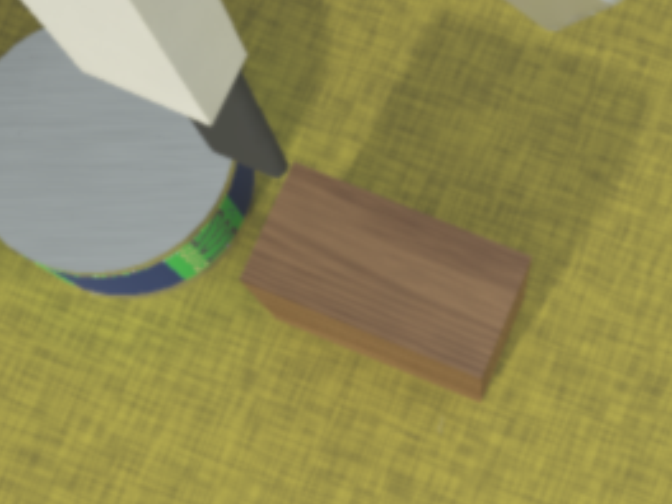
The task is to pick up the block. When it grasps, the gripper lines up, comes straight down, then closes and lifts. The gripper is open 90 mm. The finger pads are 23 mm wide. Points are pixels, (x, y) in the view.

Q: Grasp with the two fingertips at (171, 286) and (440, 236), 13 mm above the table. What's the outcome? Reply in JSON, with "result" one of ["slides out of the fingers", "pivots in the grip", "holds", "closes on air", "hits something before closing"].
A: {"result": "hits something before closing"}
